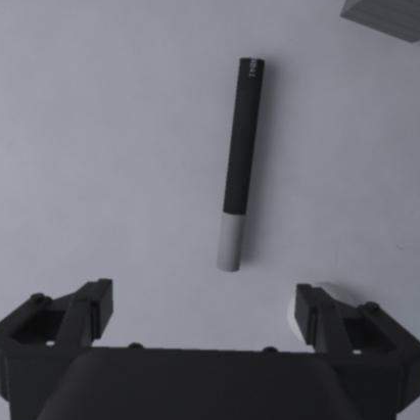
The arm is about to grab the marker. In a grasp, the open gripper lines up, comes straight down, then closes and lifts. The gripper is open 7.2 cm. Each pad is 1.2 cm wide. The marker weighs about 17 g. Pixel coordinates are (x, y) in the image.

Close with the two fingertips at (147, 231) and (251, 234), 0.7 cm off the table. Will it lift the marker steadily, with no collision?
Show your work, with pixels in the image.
Way in: clear.
The fingers overlap it by 0.9 cm from their tips.
Width at the pads: 1.9 cm
Once gripped, the pads press on it head-on.
Weight: about 17 g
Center of mass: (239, 169), 4.5 cm horizontally from the middle of where it's gripped
The pads can hold that.
Answer: Yes.
